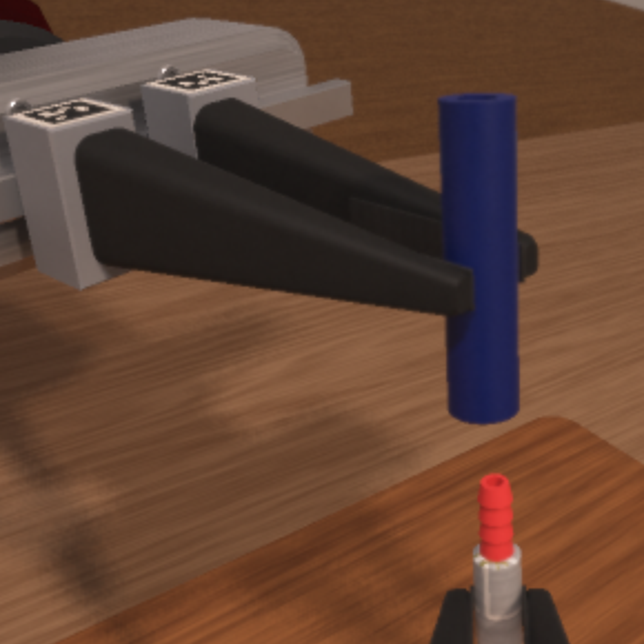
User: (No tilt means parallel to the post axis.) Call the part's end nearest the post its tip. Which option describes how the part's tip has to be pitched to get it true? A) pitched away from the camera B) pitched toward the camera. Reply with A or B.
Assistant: A

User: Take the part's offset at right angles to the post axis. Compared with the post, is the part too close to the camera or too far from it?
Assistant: Too far

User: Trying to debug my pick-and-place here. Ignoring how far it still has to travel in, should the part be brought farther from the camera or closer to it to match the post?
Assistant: Closer

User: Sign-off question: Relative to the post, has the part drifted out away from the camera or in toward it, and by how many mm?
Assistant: Out away from the camera, 3.2 mm

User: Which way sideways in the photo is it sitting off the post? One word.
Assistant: left

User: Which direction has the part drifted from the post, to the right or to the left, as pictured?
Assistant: It has drifted to the left.
